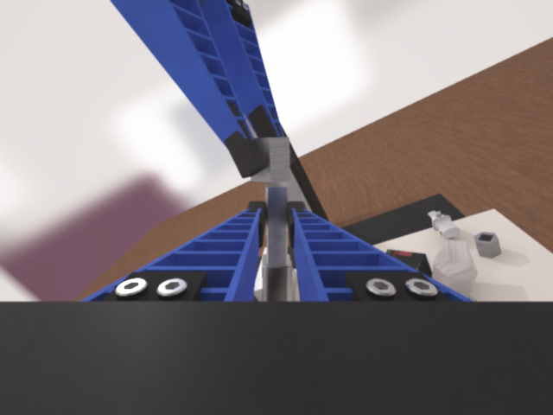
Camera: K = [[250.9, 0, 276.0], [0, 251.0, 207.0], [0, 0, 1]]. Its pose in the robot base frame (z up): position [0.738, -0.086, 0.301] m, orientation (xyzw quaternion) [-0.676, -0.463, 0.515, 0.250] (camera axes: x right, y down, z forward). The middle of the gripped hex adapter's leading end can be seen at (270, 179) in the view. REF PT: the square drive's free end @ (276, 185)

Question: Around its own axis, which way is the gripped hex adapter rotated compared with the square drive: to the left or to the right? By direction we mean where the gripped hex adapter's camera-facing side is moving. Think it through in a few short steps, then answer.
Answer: Across its leading end, its midline runs from (252, 181) to (287, 177)
Matched to the square drive, that would run from (249, 180) to (290, 178)
So it's rolled about 28° to the right
=> right
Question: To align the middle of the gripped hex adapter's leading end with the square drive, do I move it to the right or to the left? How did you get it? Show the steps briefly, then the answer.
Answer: Leading end at (270, 179), square drive at (276, 185)
Gap along the axis ≈ 2.3 mm
Pushed straight on, it lands at (270, 183)
Its miss has a component of 6.1 px to the left
Scale that way ≈ 1.64 px/mm
Offset = 6.1 / 1.64 = 3.7 mm
=> right
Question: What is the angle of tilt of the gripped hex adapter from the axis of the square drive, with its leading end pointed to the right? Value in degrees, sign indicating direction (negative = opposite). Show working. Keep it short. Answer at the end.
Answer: Leading end at (270, 179)
20 mm back along its center line: (269, 146)
If it were straight, that would be at (270, 146)
The difference has a component of 1.1 px to the left
At about 1.68 px/mm, that's 1.1 / 1.68 = 0.7 mm
Its rear end leans asin(0.7 / 20) = 2° that way, so its leading end points to the right
=> 2
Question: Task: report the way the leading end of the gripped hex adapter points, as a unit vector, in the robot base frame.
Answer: [0.11, -0.44, -0.89]
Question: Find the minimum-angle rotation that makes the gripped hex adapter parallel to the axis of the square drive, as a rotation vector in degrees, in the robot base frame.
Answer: [-2, 1, -1]
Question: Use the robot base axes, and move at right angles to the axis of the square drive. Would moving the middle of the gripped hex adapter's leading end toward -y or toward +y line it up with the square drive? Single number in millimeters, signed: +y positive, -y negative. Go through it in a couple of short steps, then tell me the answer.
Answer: Move to the right ≈ 3.7 mm, along [0.03, 0.88, -0.47]
Move away from the viewer ≈ -6.1 mm, along [-1.00, -0.02, -0.09]
y: 3.7 × 0.88 + -6.1 × -0.02 = 3.4 mm
=> 3.4
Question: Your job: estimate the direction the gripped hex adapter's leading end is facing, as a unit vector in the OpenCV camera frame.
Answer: [0.03, 0.96, 0.27]
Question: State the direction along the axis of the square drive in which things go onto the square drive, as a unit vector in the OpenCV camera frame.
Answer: [0.00, 0.96, 0.29]
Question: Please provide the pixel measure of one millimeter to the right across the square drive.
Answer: 1.7
